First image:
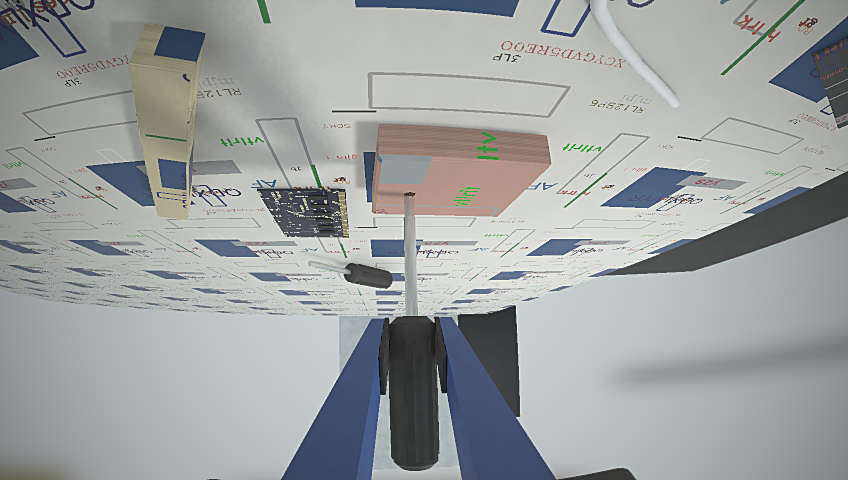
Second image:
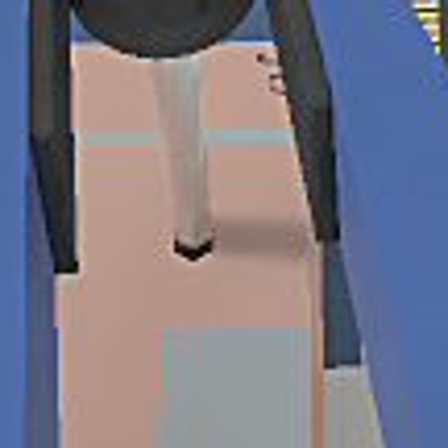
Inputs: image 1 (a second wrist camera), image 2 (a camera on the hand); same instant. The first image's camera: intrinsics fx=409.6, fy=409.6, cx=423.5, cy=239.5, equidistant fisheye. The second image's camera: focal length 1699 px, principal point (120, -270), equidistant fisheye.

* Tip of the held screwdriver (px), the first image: (409, 197)
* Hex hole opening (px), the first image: (409, 194)
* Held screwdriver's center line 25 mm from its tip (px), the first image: (410, 249)
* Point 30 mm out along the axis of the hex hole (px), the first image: (410, 257)
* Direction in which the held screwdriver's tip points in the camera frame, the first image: [-0.03, -0.97, 0.25]
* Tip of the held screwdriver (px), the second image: (193, 230)
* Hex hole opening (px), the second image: (193, 241)
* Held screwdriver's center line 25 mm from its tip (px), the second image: (182, 137)
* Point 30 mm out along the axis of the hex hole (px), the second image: (179, 128)
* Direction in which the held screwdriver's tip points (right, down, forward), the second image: [0.09, 0.68, 0.73]
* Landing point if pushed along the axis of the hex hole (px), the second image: (194, 234)
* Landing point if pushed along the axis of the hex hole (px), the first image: (409, 195)
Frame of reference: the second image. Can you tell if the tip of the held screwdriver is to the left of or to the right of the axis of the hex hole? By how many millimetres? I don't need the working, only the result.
Right, 0.2 mm
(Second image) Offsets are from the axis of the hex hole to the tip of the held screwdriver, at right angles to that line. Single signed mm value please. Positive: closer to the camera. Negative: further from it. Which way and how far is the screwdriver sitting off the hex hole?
-1.1
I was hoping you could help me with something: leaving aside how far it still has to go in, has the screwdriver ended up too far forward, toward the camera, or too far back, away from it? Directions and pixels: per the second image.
back
